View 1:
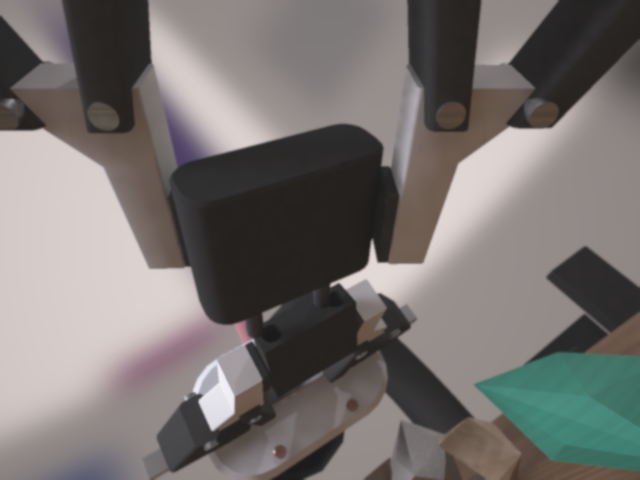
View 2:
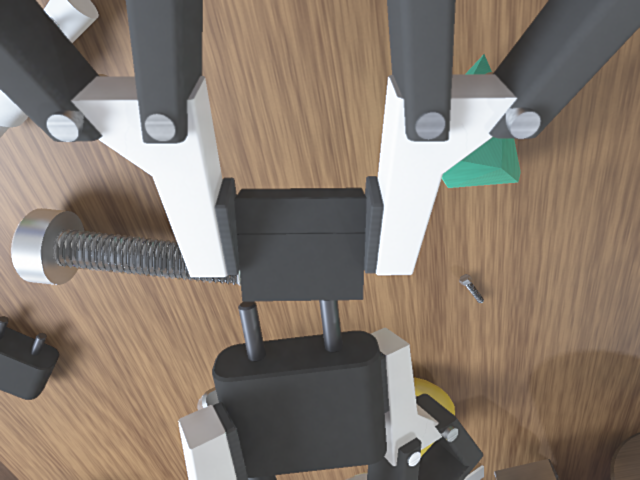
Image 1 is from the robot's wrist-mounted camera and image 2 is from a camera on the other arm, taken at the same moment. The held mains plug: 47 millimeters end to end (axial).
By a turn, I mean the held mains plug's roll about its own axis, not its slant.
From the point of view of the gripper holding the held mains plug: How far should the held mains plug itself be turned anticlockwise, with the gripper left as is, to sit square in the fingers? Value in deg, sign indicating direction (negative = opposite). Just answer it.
-27.8
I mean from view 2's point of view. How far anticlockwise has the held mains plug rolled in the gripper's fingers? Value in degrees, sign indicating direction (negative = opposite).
-27.8
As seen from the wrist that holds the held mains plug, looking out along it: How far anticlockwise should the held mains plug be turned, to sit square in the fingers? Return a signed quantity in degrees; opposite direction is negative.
-27.8
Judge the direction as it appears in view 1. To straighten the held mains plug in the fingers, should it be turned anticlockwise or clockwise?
Clockwise
